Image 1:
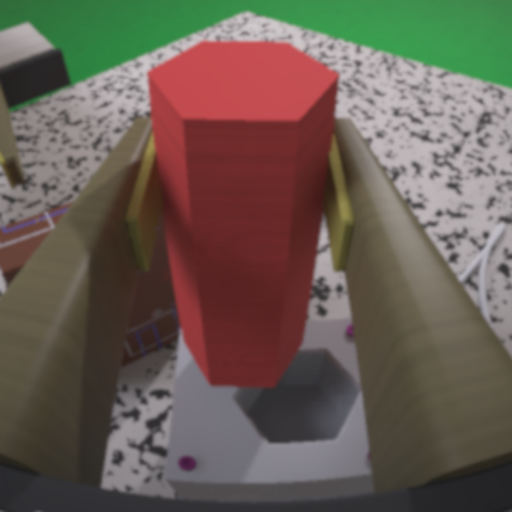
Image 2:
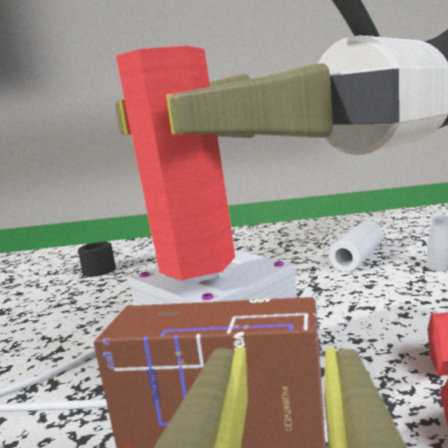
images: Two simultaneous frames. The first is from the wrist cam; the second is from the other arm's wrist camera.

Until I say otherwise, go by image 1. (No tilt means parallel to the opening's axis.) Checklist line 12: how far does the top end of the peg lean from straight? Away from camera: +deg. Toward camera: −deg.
2°
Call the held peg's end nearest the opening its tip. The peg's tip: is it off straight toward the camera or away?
Toward, by 2°.
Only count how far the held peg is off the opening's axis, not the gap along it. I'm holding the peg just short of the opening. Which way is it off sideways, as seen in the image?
Left.
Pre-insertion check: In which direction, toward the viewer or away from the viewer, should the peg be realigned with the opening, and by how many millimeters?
Toward the viewer, 12.8 mm
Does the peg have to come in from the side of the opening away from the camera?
Yes
